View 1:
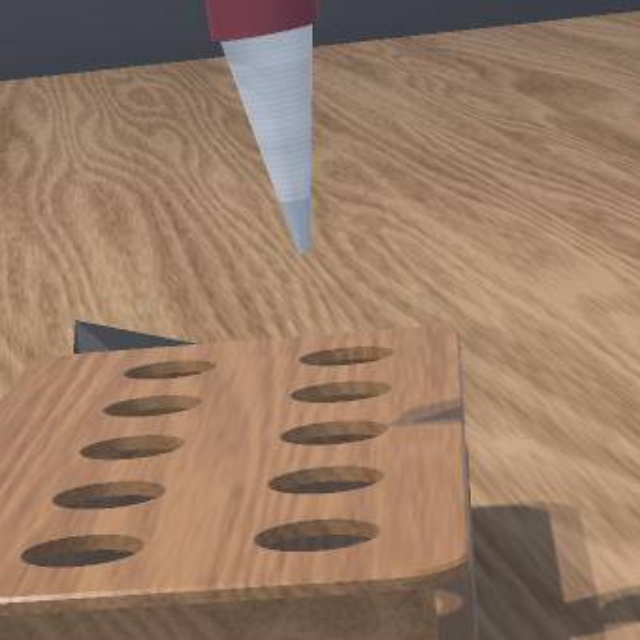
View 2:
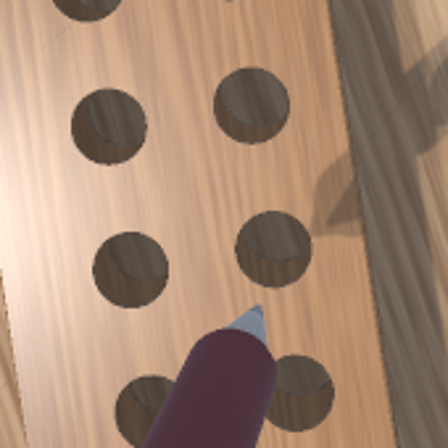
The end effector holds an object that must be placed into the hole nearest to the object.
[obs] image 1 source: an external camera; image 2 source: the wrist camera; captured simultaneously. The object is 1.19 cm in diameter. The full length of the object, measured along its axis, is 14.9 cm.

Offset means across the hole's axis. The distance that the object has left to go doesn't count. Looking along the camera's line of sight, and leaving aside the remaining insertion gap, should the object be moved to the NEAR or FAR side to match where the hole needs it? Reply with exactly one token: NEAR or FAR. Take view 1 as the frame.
FAR
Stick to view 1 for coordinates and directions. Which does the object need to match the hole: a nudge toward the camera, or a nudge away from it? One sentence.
It needs a nudge away from the camera.
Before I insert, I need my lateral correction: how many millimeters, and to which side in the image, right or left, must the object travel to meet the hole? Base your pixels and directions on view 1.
1.7 mm, right
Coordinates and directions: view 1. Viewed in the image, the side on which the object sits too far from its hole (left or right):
Left
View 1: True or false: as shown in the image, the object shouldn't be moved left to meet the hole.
True
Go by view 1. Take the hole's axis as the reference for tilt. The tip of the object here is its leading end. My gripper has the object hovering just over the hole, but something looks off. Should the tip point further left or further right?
Further left.
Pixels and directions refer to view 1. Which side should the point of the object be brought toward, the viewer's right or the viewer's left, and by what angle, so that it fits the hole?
The viewer's left, 5°
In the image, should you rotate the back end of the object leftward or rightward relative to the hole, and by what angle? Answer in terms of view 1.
Rightward, 5°
